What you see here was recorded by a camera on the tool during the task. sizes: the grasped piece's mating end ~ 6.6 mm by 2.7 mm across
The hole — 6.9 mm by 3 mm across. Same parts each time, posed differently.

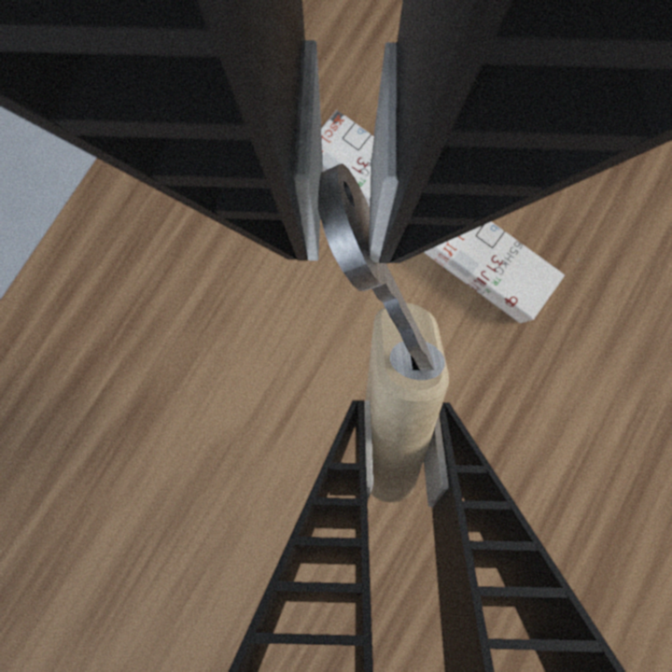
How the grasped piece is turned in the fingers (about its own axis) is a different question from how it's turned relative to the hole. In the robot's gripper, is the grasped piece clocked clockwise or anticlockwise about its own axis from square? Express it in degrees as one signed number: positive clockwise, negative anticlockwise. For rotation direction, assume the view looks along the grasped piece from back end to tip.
-1
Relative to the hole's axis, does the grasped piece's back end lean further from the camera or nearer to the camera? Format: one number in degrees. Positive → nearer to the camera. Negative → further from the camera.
+12
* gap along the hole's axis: 1 mm

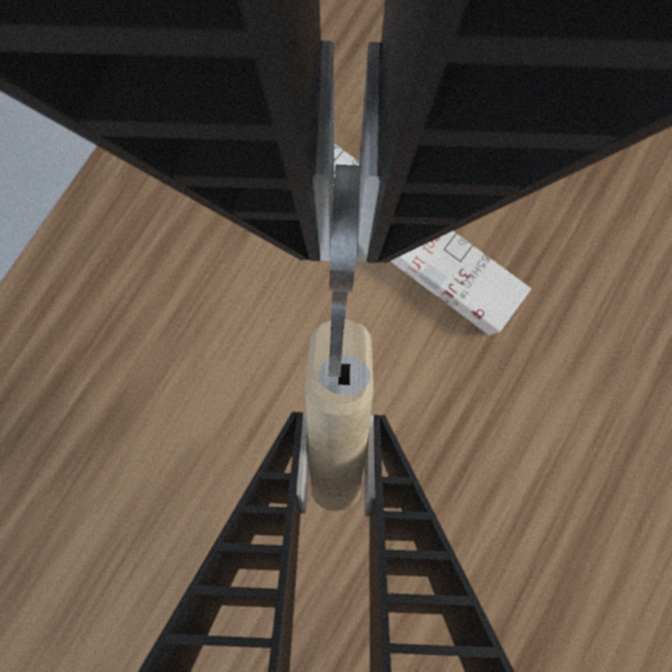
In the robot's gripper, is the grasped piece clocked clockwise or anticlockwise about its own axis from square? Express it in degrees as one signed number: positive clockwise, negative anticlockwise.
0
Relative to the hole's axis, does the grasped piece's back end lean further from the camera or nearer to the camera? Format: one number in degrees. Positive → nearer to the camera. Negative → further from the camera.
+6
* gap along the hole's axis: 3 mm

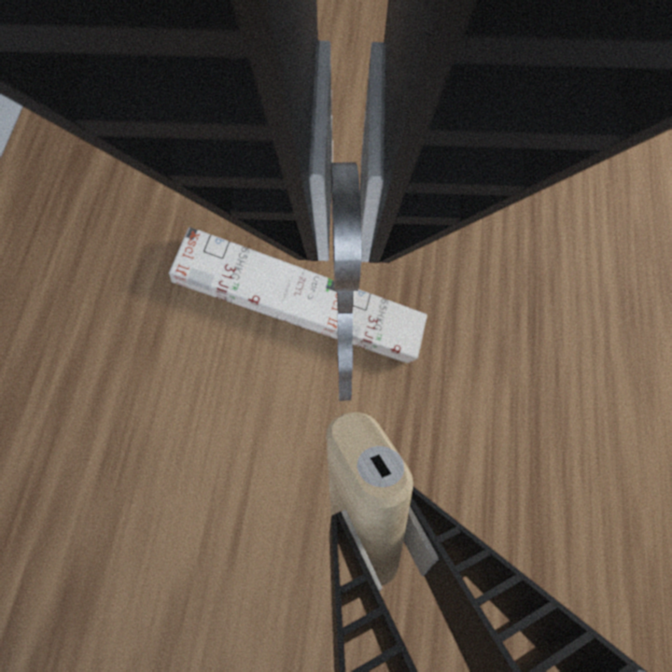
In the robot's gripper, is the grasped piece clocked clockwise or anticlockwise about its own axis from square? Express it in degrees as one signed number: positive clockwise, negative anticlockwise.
-4
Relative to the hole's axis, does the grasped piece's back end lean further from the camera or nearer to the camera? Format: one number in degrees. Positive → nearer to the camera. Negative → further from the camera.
0
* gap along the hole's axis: 29 mm

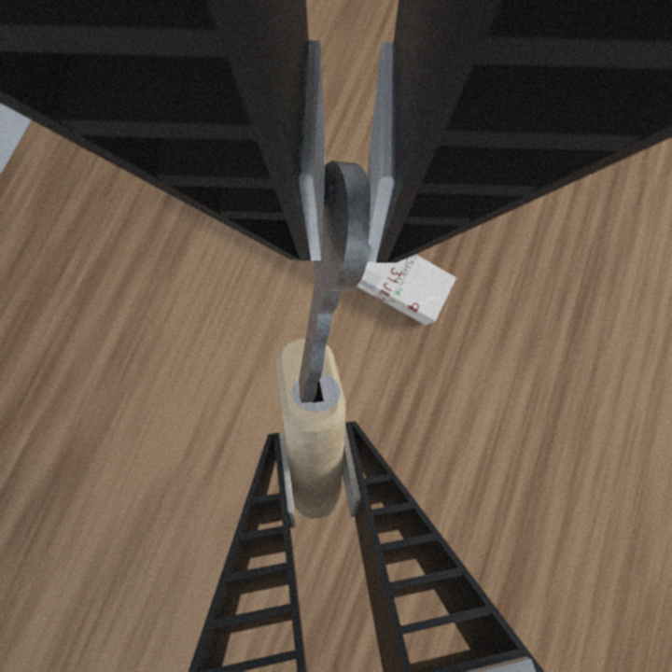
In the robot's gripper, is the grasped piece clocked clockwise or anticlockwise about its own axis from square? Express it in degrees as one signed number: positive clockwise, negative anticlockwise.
-17
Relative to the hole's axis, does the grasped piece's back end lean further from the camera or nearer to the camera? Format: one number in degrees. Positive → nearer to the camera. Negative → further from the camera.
-5
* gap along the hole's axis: 12 mm

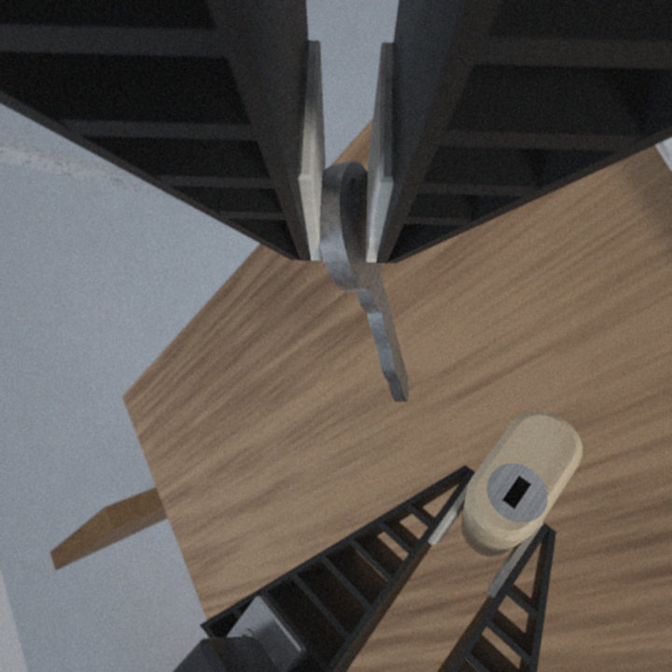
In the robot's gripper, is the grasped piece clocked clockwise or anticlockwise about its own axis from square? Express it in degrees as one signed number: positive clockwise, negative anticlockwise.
+16
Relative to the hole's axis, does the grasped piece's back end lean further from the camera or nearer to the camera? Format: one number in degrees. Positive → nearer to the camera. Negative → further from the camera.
-19
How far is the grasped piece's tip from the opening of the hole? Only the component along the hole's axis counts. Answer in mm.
Unclear from nearly end-on: about 15 to 27 mm. A side view would settle it.

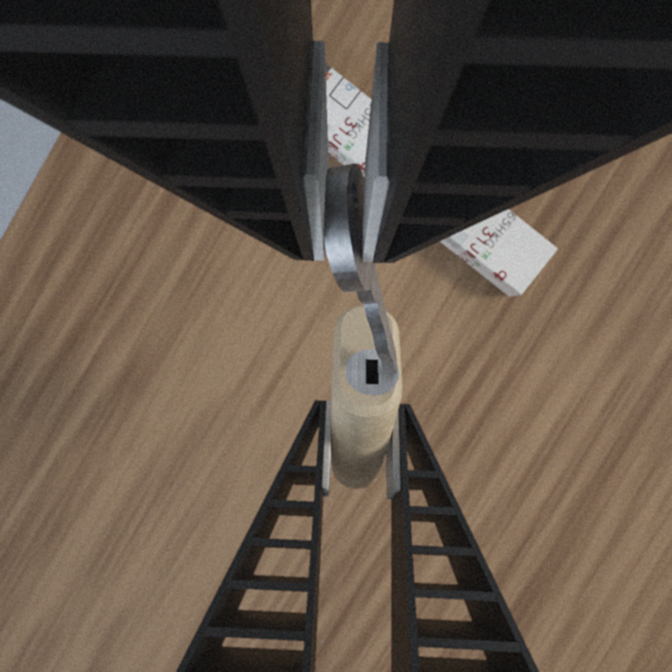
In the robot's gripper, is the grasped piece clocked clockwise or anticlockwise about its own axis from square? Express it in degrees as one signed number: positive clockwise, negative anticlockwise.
+6
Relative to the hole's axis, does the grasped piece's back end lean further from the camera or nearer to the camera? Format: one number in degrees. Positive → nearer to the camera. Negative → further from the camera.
0
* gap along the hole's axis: 1 mm

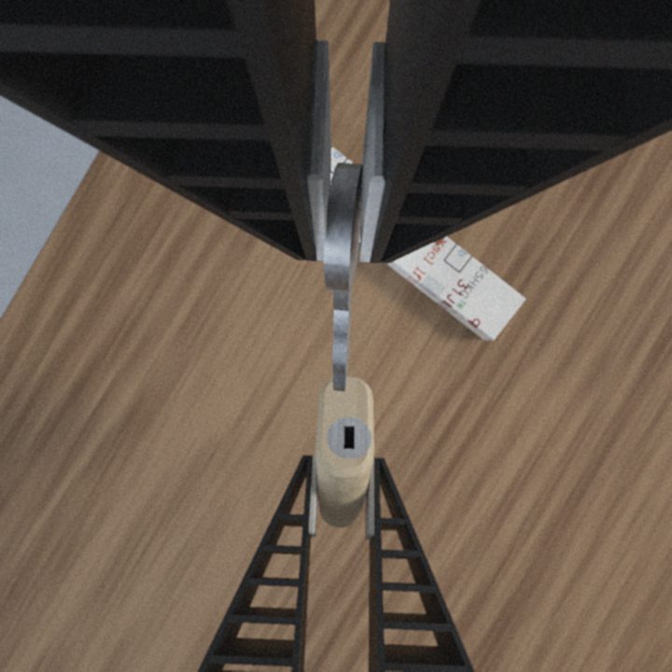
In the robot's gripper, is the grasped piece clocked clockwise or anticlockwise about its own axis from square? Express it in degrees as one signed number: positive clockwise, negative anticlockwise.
+6
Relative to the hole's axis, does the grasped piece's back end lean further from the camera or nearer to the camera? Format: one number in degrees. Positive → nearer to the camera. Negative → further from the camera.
-7
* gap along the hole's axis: 28 mm
